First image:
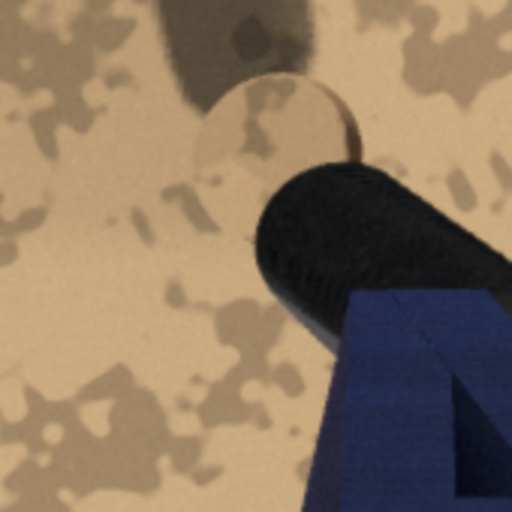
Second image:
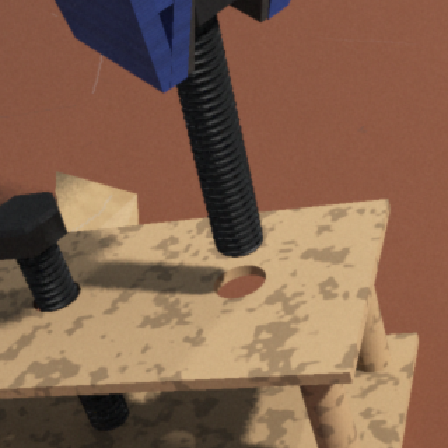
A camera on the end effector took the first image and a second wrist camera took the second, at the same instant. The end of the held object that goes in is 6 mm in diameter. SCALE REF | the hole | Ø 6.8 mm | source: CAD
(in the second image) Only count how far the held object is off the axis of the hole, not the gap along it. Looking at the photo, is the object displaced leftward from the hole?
No
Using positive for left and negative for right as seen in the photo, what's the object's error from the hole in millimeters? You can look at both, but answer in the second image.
-1.5 mm
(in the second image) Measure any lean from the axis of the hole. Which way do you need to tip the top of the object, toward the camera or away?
away
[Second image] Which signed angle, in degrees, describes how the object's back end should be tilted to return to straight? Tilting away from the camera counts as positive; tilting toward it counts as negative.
+8°
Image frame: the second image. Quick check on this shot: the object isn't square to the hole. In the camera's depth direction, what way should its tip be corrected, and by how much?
Toward the camera, 8°
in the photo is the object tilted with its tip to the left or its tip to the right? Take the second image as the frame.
left
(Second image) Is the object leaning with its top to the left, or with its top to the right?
Top to the right
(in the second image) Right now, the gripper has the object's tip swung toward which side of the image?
Left
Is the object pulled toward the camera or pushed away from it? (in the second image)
pulled
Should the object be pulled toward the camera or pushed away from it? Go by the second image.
pushed
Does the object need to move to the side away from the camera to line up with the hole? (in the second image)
Yes
